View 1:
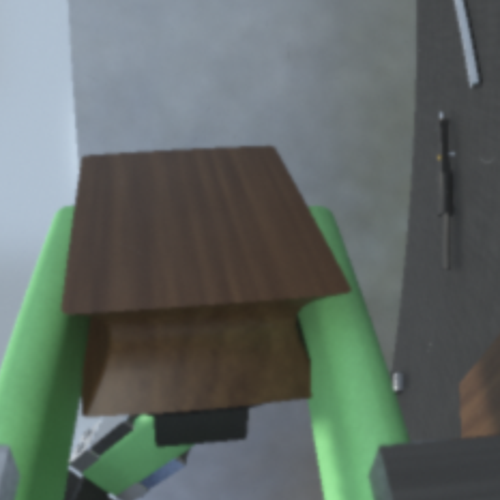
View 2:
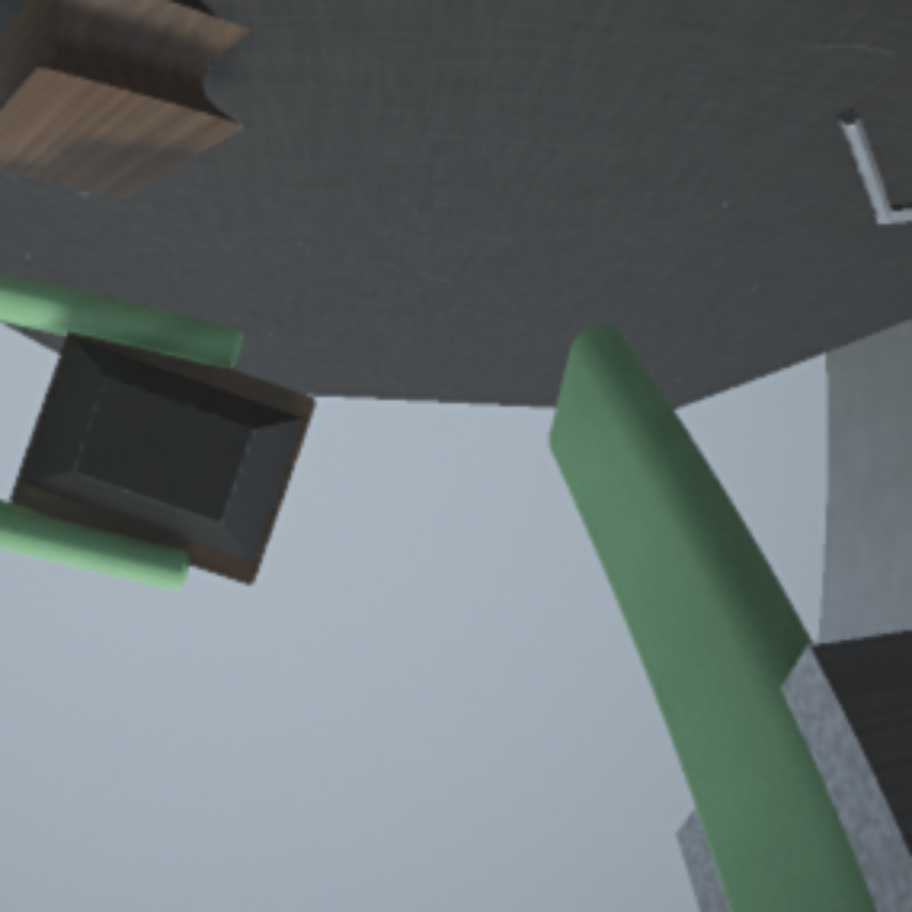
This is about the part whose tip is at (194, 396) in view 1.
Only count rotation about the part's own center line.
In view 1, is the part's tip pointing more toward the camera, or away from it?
Away
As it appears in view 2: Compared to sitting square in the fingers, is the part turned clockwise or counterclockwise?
Clockwise
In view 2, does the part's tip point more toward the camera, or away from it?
Toward
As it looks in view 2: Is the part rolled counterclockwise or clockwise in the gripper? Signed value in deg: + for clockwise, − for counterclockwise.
6
